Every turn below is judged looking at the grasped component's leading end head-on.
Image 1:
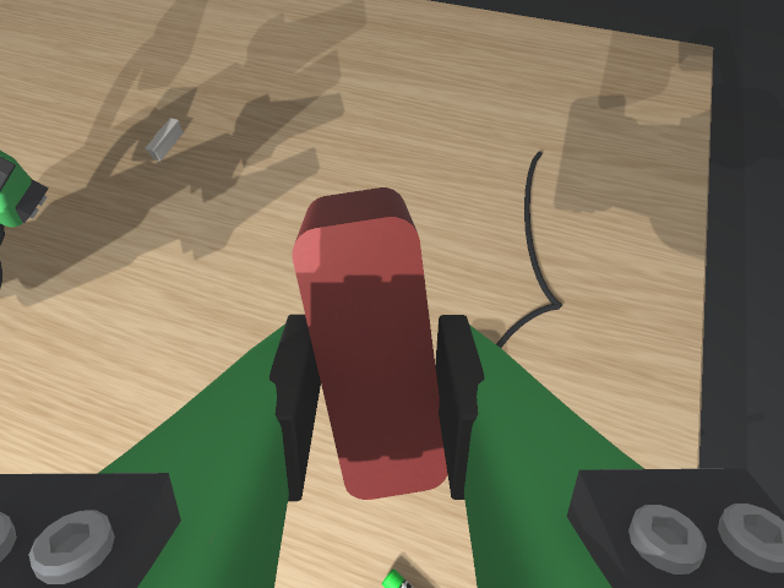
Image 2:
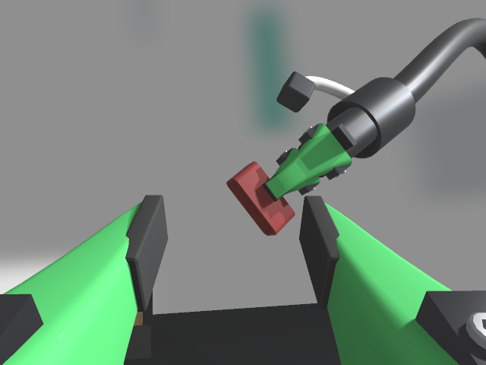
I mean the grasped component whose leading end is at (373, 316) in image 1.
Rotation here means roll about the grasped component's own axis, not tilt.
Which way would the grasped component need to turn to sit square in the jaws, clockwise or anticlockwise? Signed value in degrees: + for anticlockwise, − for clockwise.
9
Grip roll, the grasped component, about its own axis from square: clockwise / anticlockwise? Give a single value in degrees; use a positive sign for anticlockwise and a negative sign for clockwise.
-9
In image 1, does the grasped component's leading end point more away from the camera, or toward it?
away
